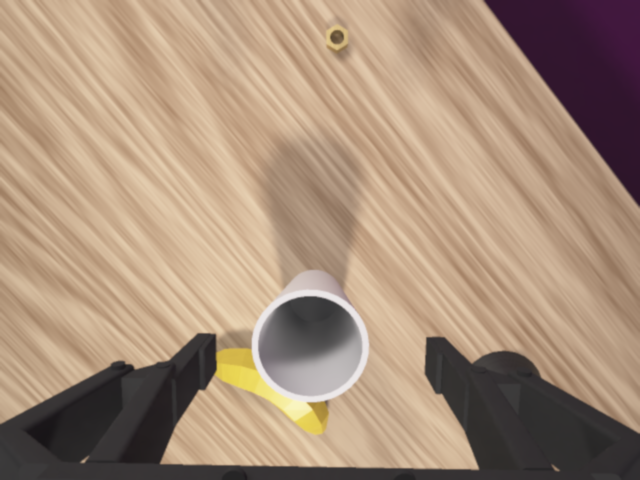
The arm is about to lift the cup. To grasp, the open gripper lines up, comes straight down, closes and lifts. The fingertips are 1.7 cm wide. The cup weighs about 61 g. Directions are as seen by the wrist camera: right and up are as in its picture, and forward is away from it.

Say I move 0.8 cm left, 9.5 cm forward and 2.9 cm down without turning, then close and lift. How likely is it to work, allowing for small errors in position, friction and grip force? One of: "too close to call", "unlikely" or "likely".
too close to call

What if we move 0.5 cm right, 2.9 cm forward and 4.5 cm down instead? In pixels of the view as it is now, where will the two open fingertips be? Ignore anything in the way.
(241, 426) and (419, 429)

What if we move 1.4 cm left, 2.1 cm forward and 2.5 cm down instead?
(199, 390) and (384, 393)
